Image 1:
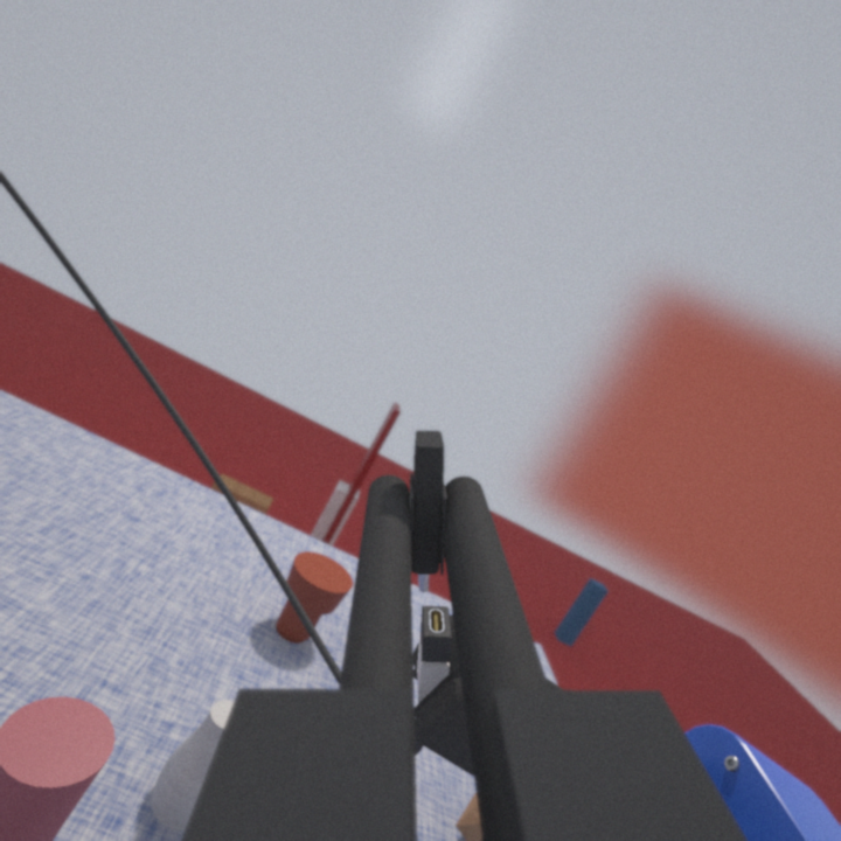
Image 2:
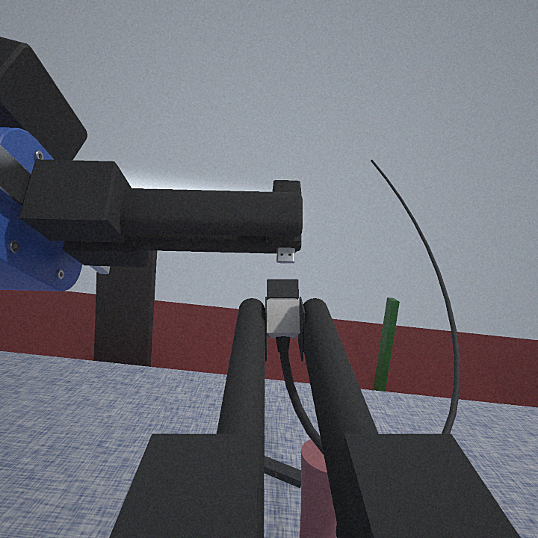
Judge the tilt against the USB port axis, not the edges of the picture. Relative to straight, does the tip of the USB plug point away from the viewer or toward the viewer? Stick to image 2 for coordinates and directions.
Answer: toward
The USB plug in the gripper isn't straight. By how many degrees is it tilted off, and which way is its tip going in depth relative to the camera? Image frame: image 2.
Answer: 2°, tip toward the camera
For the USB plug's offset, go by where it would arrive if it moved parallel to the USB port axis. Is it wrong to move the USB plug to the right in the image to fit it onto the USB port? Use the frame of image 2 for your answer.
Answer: Yes
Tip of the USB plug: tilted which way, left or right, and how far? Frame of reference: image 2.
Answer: 2° to the left
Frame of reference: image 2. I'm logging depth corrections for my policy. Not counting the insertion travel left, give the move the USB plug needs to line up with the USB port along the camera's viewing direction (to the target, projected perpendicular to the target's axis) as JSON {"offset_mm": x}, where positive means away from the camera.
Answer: {"offset_mm": -4.3}
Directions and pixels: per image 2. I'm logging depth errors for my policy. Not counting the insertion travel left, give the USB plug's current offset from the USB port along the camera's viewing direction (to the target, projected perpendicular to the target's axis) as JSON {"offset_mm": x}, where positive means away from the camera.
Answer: {"offset_mm": 4.3}
